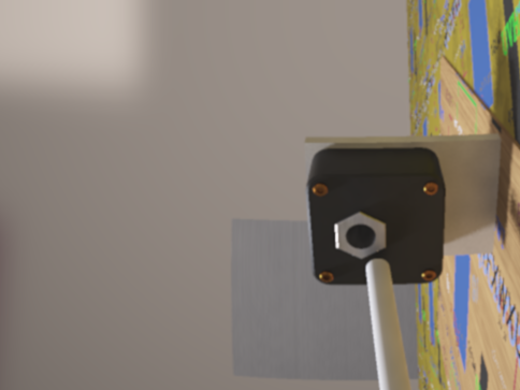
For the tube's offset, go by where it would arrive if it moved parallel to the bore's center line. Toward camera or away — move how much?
11 mm toward the camera.

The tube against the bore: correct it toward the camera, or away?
toward the camera

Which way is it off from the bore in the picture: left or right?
Right

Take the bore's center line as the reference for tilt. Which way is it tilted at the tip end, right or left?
left
